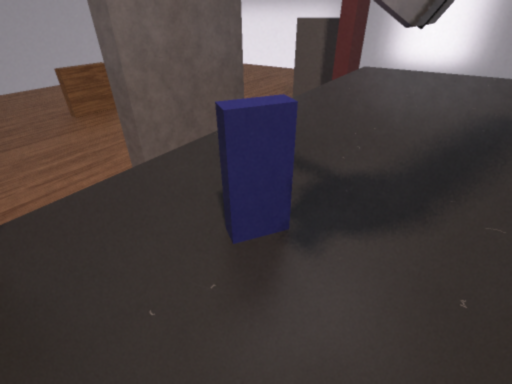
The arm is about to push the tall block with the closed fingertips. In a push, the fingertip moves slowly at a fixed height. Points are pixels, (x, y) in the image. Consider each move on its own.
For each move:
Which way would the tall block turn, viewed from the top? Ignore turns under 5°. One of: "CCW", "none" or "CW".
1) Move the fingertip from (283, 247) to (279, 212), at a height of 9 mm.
CCW
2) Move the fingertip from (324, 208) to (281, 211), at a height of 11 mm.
none
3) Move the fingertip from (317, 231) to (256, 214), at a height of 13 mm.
CCW
